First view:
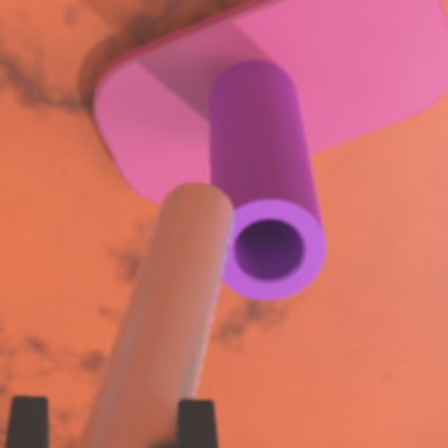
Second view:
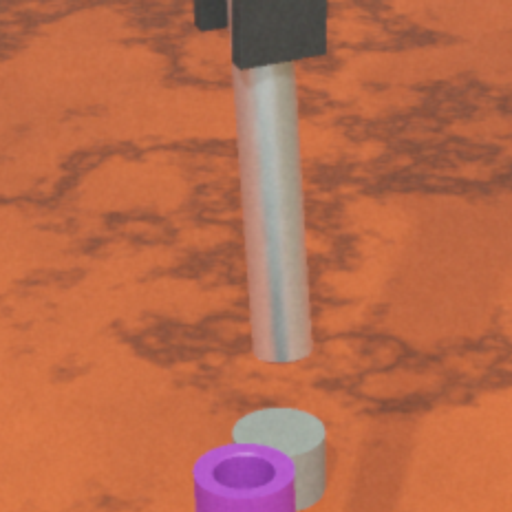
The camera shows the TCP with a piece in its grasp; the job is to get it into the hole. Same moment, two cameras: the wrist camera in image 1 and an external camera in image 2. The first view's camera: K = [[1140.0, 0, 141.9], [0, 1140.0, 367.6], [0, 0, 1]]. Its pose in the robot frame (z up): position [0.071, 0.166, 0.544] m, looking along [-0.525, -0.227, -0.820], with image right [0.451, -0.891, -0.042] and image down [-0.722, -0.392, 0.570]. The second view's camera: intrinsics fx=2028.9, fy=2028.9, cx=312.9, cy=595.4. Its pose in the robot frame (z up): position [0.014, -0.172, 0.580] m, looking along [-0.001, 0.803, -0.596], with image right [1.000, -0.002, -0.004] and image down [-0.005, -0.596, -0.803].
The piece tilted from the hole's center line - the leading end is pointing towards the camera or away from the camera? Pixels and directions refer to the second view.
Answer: towards

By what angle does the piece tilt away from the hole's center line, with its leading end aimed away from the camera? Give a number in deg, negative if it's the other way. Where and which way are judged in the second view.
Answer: -7

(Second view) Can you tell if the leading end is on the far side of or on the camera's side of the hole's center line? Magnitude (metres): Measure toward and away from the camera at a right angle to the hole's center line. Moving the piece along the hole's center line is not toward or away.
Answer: far side, 0.0154 m

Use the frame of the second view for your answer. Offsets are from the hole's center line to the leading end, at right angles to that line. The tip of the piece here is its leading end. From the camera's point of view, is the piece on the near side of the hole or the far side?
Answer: The far side.

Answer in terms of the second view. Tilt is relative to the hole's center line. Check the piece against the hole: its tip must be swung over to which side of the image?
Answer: Left

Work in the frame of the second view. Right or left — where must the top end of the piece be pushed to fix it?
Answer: It must be pushed to the right.
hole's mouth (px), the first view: [268, 251]
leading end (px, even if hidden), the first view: [197, 213]
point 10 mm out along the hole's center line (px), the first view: [271, 285]
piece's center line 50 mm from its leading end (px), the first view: [133, 439]
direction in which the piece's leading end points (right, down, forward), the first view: [0.17, -0.56, 0.81]
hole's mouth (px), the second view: [244, 470]
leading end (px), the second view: [283, 354]
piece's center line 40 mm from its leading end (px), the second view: [267, 126]
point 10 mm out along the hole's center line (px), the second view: [242, 419]
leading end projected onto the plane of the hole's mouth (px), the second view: [284, 421]
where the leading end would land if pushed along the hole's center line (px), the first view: [197, 171]

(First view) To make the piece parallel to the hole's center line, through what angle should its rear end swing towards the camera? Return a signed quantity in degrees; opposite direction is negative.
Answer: -1
